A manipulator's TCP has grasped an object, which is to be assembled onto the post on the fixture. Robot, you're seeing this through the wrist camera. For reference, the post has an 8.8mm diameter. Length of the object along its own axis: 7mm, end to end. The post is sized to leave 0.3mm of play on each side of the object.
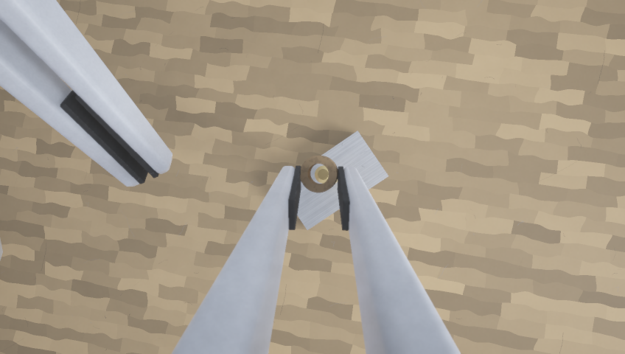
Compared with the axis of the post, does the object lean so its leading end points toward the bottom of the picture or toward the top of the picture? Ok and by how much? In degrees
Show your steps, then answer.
Leading end at [320, 173]
10 mm back along its center line: [317, 174]
If it were straight, that would be at [318, 172]
The difference has a component of 2.0 px toward the bottom of the picture
At about 2.32 px/mm, that's 2.0 / 2.32 = 0.9 mm
Its back end leans asin(0.9 / 10) = 5° that way, so its leading end points toward the top of the picture
Answer: up, 5°
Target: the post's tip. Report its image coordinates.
[323, 174]
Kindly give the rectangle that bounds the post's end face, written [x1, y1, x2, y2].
[317, 168, 328, 179]
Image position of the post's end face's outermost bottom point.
[323, 179]
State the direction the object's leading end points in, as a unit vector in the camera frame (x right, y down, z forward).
[0.15, -0.08, 0.99]
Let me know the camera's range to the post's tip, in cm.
18.0 cm
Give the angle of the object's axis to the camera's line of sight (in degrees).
9°
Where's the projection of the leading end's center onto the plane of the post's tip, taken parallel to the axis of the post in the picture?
[322, 174]
